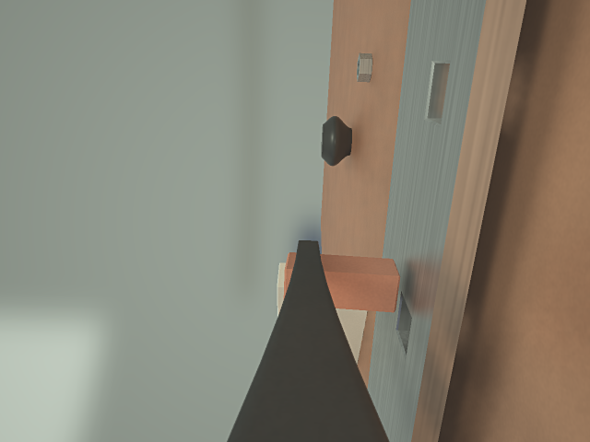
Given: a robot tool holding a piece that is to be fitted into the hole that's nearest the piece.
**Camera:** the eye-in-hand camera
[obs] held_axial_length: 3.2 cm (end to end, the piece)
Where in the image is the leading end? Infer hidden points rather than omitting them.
(395, 284)
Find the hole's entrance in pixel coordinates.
(403, 324)
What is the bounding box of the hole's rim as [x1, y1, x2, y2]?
[396, 293, 411, 357]
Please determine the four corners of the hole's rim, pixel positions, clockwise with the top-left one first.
(401, 293), (411, 318), (405, 357), (396, 329)
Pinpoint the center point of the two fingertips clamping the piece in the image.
(307, 267)
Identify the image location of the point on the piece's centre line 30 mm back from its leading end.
(293, 278)
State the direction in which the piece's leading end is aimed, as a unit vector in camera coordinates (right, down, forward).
[1.00, 0.06, -0.05]
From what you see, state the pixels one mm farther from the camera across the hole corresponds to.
0.9
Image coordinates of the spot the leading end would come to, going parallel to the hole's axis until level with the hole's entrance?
(401, 285)
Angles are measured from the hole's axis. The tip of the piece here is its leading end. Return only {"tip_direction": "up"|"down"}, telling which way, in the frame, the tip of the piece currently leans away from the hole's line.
{"tip_direction": "down"}
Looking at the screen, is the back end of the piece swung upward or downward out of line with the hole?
upward
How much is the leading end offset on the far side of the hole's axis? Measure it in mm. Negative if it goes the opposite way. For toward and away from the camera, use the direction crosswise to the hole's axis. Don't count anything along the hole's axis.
1.6
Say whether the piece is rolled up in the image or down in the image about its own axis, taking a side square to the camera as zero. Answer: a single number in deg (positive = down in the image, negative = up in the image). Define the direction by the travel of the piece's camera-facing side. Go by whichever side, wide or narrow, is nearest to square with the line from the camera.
27
